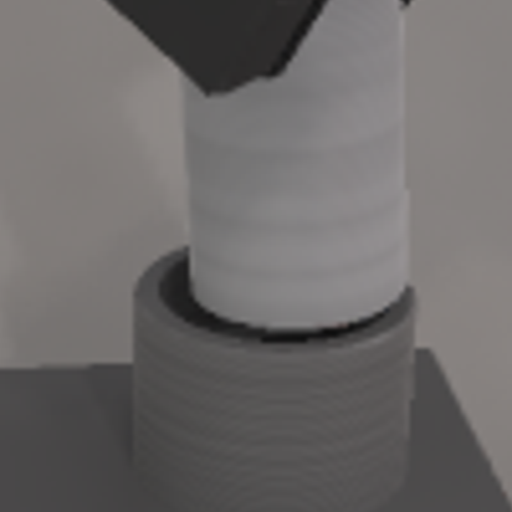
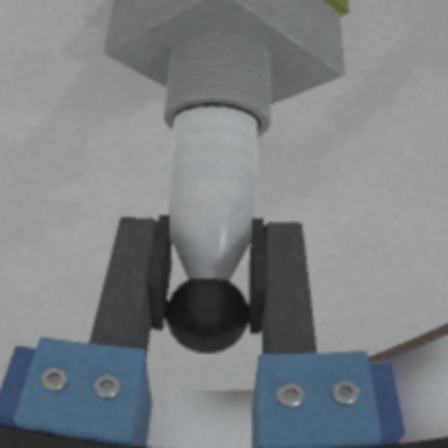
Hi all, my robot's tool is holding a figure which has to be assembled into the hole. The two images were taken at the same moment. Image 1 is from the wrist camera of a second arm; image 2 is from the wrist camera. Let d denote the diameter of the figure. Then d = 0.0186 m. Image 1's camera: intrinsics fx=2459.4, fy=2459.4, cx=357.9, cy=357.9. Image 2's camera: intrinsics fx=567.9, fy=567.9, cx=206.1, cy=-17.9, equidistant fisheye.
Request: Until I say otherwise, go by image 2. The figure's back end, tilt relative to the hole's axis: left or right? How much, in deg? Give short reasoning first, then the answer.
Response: Leading end at (215, 122)
50 mm back along its center line: (205, 350)
If it were straight, that would be at (199, 349)
The difference has a component of 6.3 px right
At about 5.21 px/mm, that's 6.3 / 5.21 = 1.2 mm
Its back end leans asin(1.2 / 50) = 1° that way, so its leading end points left
So: right, 1°
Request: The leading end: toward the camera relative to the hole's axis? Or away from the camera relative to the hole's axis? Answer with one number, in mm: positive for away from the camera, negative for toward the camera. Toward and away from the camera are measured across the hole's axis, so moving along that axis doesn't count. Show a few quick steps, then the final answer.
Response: Image 2: leading end at (215, 122), hole at (216, 123)
Image 1: leading end at (299, 287), hole at (276, 290)
Let g be the gap along the axis, d the offset away from image 2's camera, and s the offset to the right in image 2
s ≈ -0.4 mm
In image 2 it looks -0.2 mm out along the axis: 0.9 g + 0.44 d = -0.2
In image 1 it looks 2.0 mm across the axis (right is positive): -0.82 d - 0.57 s = 2.0
Solving: g = 0.8 mm, d = -2.2 mm
So: -2.2
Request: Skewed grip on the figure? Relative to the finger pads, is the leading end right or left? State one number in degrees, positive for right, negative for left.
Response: 0
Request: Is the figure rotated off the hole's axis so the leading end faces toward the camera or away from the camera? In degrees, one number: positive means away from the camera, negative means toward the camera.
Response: -4
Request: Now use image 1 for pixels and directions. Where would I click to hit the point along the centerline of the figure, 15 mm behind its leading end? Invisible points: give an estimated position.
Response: (293, 122)
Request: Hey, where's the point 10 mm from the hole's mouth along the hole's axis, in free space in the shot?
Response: (280, 183)
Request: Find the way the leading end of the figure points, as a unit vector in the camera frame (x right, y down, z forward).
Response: [0.02, 0.90, 0.43]
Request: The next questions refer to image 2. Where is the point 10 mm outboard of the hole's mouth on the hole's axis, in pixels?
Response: (214, 163)
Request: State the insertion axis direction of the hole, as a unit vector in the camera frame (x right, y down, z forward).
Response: [0.07, -0.76, 0.64]
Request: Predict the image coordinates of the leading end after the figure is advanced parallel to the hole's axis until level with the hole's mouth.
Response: (215, 119)
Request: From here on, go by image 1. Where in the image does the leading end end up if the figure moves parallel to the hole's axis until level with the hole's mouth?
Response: (299, 295)
